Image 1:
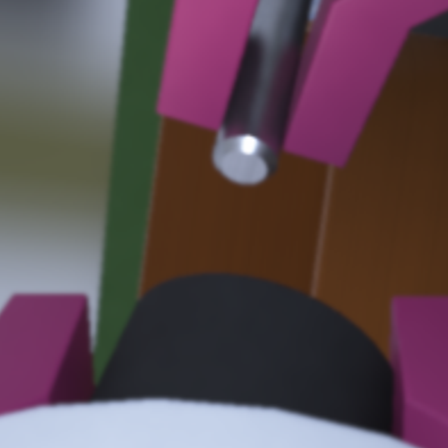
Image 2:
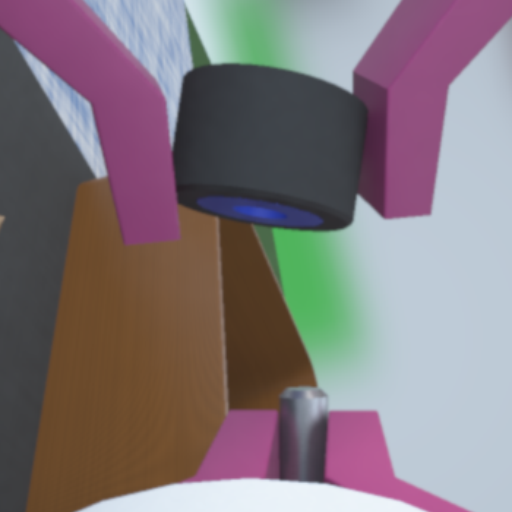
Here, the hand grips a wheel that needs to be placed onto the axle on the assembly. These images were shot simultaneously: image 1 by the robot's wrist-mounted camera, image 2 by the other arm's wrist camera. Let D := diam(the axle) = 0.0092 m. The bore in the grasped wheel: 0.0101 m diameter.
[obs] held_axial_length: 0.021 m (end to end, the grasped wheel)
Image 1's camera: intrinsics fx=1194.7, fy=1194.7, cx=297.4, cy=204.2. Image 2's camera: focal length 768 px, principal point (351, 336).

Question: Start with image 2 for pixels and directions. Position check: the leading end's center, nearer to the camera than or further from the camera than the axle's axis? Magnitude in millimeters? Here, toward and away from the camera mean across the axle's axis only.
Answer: nearer, 1.9 mm

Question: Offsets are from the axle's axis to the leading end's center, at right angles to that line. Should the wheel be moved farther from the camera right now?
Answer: Yes

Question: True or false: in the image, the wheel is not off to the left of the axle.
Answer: False

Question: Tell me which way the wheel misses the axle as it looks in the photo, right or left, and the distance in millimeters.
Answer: Left, 7.9 millimeters

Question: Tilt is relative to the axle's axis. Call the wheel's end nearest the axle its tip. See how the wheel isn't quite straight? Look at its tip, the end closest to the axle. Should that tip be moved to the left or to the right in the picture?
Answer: Right

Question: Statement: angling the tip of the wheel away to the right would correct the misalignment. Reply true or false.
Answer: true

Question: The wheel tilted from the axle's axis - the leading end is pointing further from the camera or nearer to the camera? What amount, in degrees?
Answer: nearer, 2°

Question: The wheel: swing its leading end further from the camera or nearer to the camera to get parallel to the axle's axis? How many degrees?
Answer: further, 2°
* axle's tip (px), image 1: (243, 167)
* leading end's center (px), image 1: (264, 361)
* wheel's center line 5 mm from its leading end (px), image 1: (251, 395)
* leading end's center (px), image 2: (260, 212)
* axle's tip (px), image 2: (303, 388)
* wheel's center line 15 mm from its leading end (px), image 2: (272, 130)
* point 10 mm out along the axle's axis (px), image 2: (303, 334)
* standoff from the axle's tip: 32.0 mm
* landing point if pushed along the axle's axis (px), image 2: (260, 390)
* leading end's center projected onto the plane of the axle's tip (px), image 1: (301, 171)
